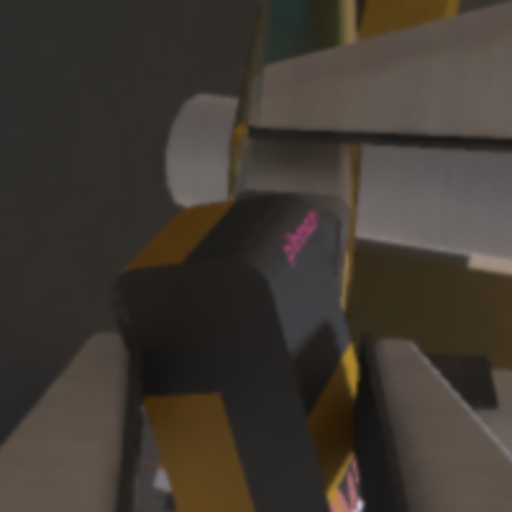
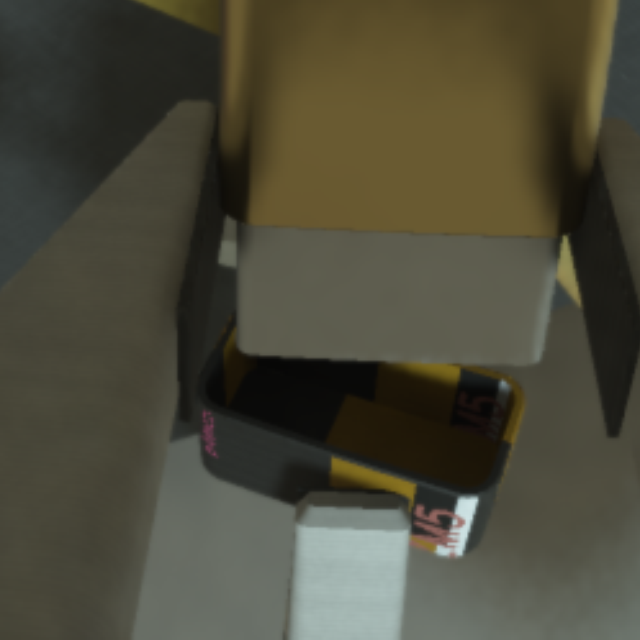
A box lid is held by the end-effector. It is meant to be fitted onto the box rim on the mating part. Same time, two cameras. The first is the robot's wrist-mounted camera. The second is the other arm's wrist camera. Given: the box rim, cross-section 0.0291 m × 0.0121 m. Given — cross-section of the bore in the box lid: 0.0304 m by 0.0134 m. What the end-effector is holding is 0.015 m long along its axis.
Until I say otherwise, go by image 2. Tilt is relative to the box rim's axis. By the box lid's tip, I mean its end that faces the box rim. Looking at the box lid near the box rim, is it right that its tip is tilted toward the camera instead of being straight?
Yes

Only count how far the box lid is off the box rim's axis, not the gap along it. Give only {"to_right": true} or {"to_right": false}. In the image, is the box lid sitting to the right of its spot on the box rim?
{"to_right": false}

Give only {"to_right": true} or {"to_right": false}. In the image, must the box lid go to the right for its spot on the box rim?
{"to_right": true}
